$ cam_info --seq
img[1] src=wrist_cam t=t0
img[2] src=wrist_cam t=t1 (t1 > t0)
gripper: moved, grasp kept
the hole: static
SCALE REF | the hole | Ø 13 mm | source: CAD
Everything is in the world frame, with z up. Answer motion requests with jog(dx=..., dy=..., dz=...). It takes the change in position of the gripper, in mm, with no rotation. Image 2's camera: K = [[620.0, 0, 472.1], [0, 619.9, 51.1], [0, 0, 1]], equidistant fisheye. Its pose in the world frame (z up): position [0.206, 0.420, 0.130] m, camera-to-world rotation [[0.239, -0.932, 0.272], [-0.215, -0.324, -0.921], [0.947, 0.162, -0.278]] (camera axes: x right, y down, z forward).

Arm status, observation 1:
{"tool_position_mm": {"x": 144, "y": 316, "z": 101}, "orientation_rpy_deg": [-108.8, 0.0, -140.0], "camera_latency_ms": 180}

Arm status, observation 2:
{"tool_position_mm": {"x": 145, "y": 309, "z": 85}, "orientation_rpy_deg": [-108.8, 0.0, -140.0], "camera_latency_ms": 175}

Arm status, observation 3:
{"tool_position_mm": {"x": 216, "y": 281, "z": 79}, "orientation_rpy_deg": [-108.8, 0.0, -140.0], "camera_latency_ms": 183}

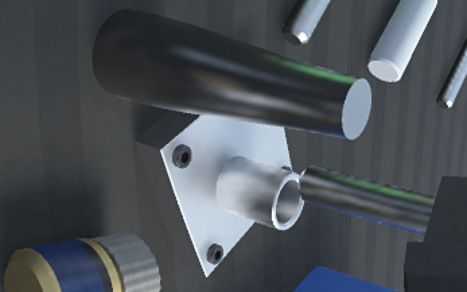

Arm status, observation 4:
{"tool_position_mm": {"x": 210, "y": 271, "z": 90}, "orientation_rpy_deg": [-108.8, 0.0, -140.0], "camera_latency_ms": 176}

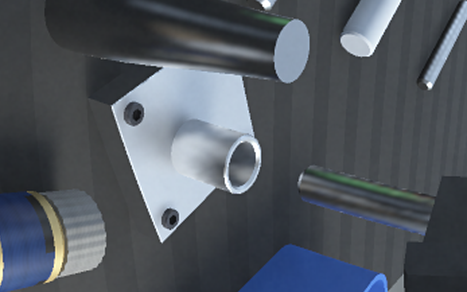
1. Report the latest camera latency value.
176 ms

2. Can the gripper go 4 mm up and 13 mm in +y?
jog(dx=0, dy=13, dz=4)

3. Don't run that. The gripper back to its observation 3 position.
jog(dx=6, dy=10, dz=-11)
